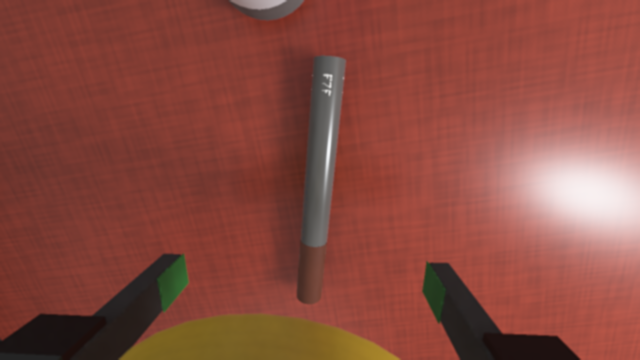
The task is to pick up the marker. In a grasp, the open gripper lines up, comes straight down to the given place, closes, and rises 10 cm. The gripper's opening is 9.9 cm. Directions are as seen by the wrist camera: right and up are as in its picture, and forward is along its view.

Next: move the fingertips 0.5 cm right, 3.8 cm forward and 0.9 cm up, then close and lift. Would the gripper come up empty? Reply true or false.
true
